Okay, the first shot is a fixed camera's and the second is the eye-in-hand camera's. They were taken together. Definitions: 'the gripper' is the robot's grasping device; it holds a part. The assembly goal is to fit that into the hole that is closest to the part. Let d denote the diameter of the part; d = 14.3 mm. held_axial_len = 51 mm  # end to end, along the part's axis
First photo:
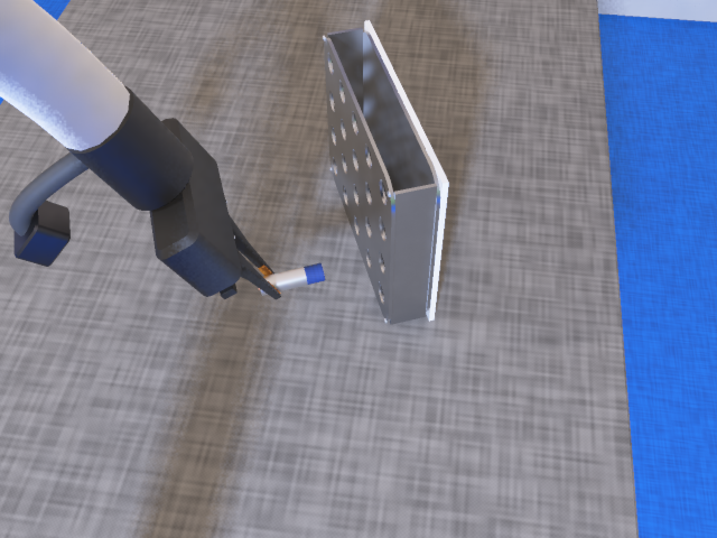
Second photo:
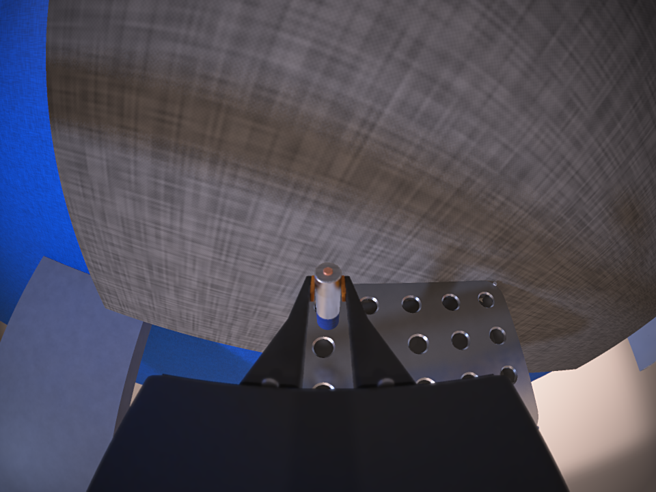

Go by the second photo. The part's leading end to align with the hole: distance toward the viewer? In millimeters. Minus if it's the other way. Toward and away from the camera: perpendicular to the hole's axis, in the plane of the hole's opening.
0
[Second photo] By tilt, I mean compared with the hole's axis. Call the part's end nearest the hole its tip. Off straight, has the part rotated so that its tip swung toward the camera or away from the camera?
Toward the camera
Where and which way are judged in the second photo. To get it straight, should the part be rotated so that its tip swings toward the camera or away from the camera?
Away from the camera
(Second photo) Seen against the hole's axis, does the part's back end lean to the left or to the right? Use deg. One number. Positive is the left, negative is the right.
-0.1
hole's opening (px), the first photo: (381, 262)
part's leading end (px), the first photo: (323, 271)
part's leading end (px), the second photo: (327, 320)
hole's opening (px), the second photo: (323, 347)
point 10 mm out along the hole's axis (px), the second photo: (323, 342)
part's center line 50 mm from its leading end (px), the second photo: (328, 272)
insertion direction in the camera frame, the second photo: [0.00, 0.68, 0.74]
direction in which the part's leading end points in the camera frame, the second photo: [0.00, 0.70, 0.71]
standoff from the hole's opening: 46 mm
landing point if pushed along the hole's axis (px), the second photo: (327, 347)
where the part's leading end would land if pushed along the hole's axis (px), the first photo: (380, 259)
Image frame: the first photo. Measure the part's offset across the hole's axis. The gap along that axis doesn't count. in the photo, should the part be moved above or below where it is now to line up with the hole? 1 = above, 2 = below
2
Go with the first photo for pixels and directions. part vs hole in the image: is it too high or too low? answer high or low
high
